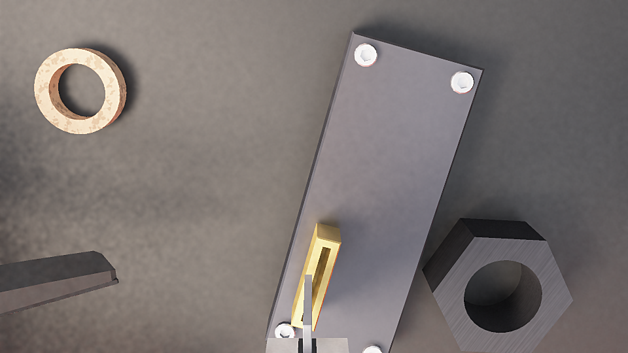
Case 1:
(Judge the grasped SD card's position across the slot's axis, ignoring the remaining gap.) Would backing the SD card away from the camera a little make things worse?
Yes
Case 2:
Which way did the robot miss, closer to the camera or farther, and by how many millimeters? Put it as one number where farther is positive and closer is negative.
+6.7 mm
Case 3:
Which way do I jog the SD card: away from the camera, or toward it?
toward
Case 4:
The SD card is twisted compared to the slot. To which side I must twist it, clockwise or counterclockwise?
Clockwise
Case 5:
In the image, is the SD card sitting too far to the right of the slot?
No
